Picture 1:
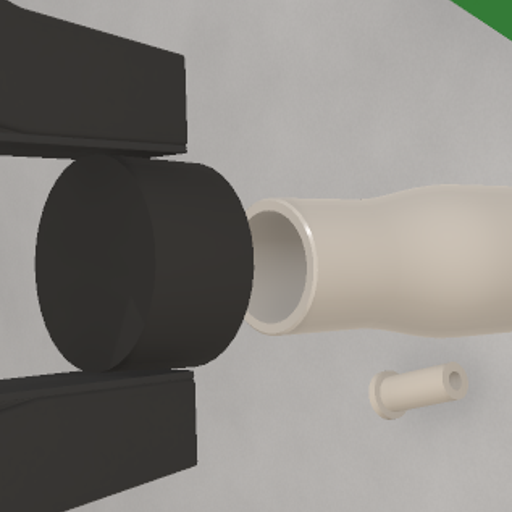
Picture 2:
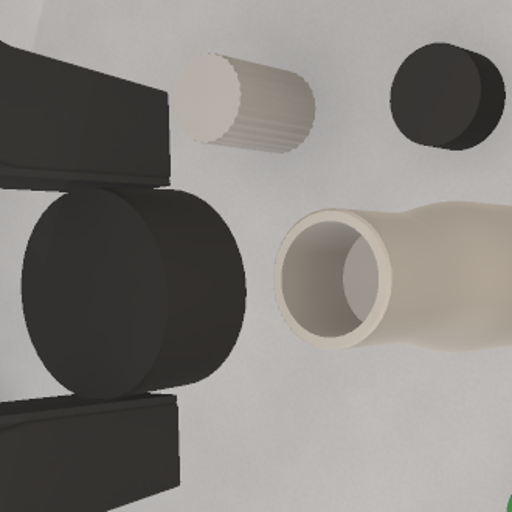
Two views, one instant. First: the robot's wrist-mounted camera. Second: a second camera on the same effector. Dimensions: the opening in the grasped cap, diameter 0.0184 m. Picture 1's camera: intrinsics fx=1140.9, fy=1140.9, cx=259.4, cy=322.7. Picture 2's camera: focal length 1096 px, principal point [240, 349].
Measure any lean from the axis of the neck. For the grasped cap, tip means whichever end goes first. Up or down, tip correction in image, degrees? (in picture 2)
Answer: Down 2°
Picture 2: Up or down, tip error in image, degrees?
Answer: Up 2°
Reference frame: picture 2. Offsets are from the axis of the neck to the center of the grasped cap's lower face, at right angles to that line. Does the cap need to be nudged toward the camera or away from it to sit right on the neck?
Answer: Toward it
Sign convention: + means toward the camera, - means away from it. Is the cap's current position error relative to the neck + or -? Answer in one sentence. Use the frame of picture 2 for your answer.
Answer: The error is -.
